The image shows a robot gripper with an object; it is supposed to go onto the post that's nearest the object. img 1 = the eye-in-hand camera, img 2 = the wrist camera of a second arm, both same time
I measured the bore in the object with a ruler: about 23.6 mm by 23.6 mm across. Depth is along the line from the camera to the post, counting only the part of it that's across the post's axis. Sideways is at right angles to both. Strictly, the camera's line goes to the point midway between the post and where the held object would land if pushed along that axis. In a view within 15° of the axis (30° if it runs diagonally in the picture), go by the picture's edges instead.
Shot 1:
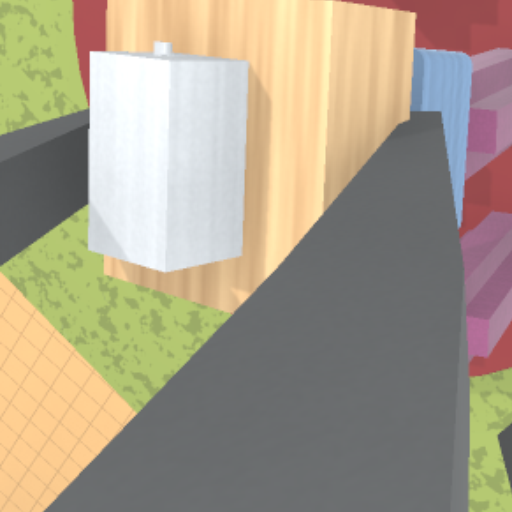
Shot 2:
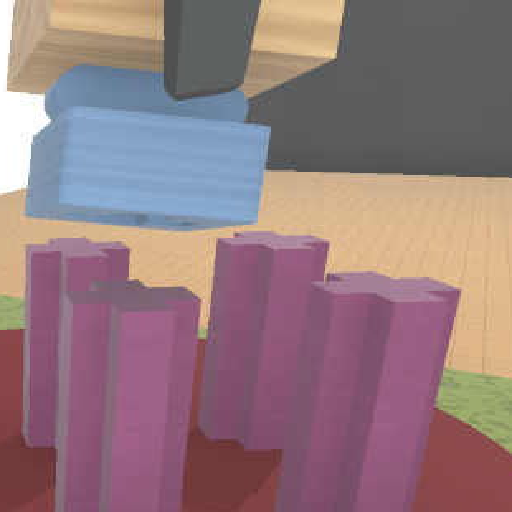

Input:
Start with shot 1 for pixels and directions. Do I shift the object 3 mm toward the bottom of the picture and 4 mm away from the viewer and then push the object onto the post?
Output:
No. That move goes the wrong way. Swing the object's tail end 12° toward the bottom of the picture and 7° toward the viewer, pivoting on its leading end. Shift the object 3 mm toward the bottom of the picture and 4 mm toward the viewer. Then guide it straight on.
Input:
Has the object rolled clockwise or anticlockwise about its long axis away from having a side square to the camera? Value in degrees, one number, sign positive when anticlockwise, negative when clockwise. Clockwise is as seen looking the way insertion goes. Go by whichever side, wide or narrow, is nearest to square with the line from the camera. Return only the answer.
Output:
-11
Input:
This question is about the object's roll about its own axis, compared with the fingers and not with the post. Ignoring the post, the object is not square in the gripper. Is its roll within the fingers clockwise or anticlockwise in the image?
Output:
Clockwise
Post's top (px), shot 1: [444, 126]
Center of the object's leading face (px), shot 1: [393, 134]
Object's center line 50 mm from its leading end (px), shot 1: [151, 157]
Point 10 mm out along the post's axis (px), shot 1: [424, 136]
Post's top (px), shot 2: [130, 294]
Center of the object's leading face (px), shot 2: [129, 219]
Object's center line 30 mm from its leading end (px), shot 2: [150, 45]
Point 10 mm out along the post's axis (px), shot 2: [133, 239]
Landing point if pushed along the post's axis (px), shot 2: [124, 287]
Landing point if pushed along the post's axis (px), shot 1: [420, 121]
